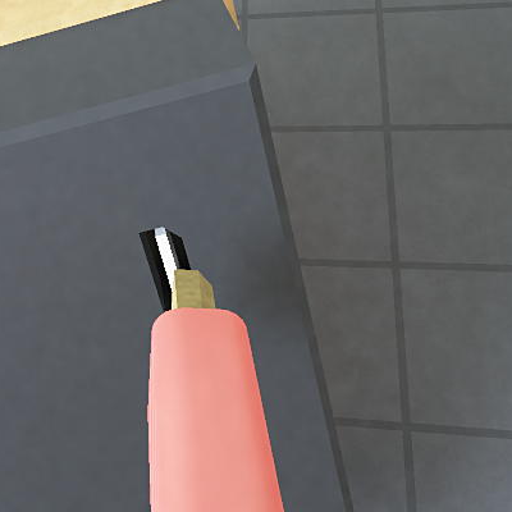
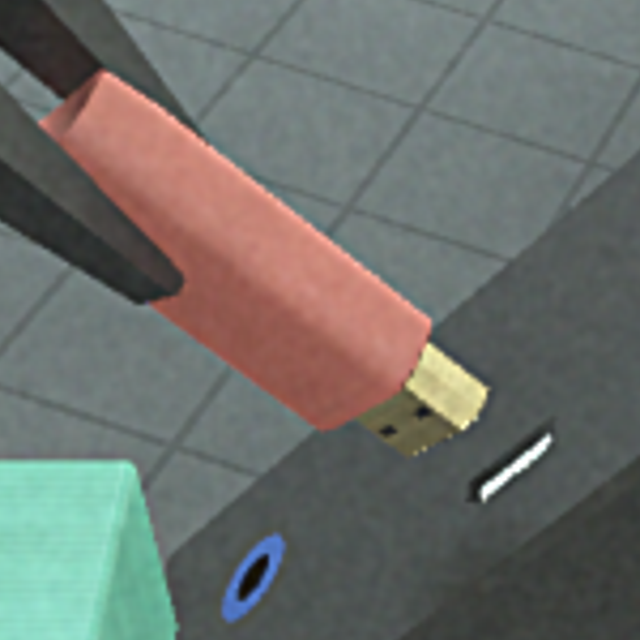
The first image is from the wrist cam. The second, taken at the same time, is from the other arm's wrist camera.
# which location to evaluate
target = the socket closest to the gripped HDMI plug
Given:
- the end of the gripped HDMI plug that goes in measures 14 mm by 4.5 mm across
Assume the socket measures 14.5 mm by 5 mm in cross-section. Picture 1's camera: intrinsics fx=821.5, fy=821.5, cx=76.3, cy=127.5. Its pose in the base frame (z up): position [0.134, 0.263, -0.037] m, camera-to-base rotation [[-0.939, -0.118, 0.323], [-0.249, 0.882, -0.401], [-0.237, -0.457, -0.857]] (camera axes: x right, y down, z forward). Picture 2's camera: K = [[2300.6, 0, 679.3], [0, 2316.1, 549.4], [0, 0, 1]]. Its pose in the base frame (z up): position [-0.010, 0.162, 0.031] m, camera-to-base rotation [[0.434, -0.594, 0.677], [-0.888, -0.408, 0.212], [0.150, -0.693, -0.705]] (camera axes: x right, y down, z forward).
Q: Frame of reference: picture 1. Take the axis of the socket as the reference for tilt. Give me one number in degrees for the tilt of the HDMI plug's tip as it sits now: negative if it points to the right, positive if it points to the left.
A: -3°

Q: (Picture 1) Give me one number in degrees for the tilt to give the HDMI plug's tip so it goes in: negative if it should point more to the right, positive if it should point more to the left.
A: +3°

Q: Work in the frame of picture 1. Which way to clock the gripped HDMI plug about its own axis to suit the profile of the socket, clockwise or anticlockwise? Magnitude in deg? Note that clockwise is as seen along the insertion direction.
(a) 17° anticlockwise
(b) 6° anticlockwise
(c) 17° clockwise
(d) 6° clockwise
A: a

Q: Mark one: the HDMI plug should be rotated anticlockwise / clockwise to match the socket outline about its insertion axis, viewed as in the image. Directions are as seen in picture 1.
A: anticlockwise
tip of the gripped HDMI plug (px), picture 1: (189, 317)
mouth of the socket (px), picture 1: (171, 274)
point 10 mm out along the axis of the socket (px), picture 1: (180, 324)
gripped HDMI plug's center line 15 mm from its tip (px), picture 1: (199, 411)
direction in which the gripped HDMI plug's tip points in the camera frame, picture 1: [0.06, -0.43, 0.90]
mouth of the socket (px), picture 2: (509, 463)
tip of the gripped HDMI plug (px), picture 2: (443, 428)
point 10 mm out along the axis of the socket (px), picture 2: (437, 413)
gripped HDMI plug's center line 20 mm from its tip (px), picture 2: (294, 315)
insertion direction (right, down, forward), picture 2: [0.72, 0.50, 0.48]
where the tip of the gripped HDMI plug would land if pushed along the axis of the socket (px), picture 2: (507, 472)
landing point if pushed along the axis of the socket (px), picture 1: (181, 273)

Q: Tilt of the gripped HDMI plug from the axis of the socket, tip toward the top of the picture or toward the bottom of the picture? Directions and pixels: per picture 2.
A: down

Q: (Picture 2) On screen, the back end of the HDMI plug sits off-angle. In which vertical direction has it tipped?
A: Up
